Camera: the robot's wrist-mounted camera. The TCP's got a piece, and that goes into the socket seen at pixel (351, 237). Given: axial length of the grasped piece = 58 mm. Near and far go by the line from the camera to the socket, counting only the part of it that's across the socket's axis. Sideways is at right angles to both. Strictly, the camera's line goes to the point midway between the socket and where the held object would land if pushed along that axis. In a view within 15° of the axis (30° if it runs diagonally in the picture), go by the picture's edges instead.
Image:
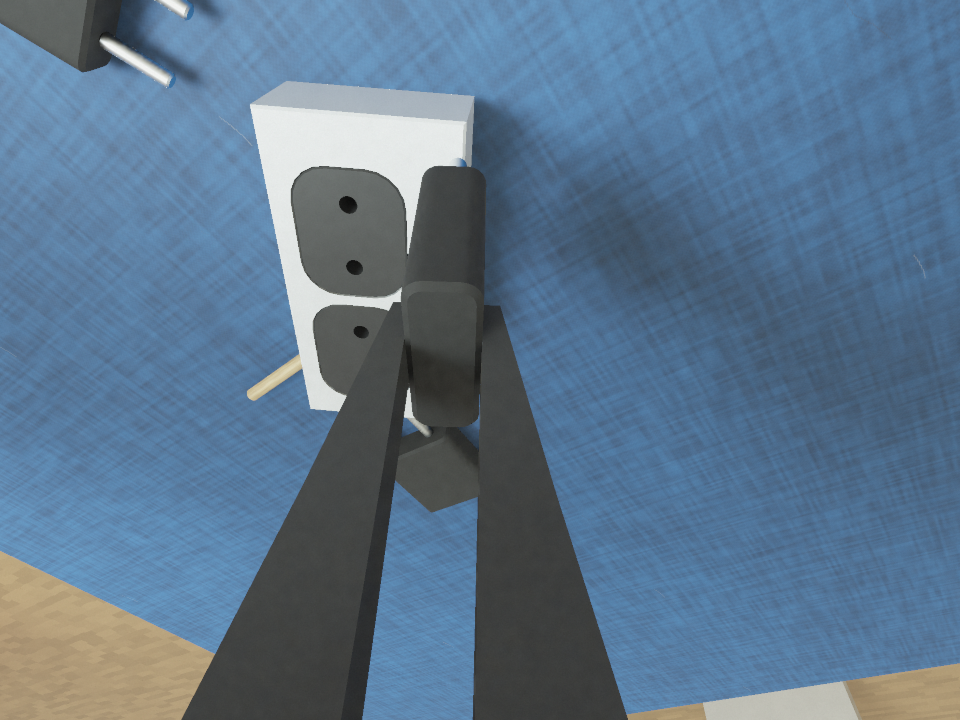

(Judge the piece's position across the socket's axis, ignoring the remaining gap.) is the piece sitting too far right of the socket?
yes

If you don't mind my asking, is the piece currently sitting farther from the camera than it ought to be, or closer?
closer

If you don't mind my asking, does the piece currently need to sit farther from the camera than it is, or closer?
farther

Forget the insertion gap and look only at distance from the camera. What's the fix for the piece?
Move it away from the camera.

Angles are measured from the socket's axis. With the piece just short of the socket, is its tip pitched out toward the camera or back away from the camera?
Out toward the camera

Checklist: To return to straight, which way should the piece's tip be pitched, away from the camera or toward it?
The tip should be pitched 6° away from the camera.

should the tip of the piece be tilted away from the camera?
yes

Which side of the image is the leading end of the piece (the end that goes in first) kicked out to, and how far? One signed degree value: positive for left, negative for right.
6°

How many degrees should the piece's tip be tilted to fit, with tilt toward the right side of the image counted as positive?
6°
